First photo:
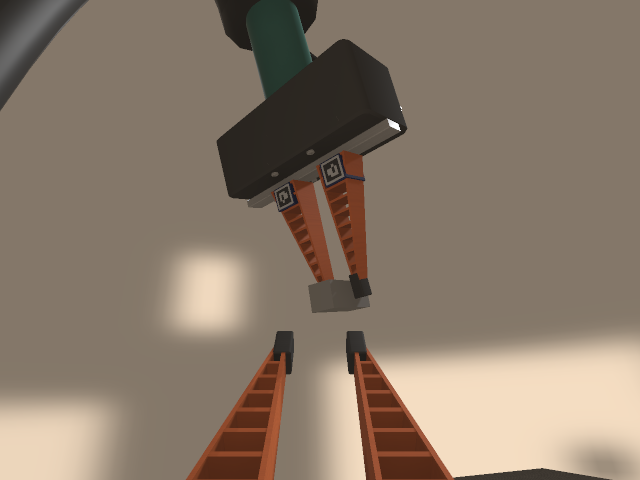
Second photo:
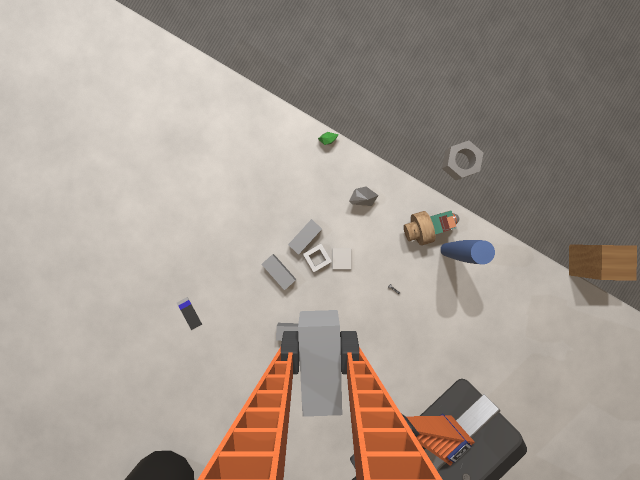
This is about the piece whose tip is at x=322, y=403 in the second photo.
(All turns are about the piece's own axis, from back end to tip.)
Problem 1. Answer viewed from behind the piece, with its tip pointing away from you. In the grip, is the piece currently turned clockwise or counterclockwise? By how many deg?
0°
